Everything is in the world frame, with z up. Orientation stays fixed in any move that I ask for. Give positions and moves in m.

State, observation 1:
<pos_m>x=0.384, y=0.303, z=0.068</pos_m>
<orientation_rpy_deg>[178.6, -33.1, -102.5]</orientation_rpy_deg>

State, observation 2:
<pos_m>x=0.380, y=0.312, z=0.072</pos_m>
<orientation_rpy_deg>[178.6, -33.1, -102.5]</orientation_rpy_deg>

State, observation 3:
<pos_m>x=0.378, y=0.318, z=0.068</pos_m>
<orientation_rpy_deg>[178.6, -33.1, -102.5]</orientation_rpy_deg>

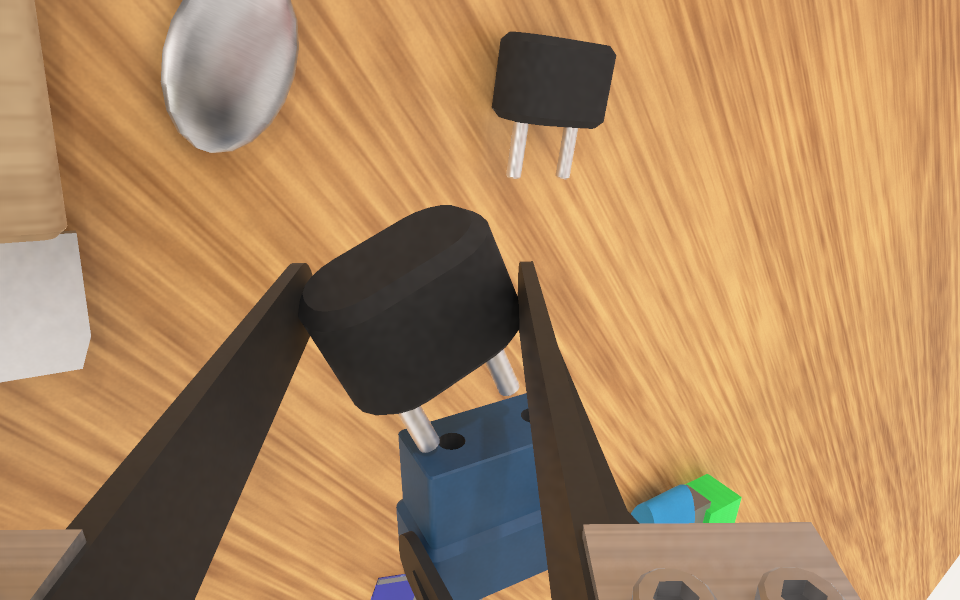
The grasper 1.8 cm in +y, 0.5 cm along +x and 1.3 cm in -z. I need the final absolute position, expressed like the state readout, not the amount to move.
x=0.383, y=0.336, z=0.055
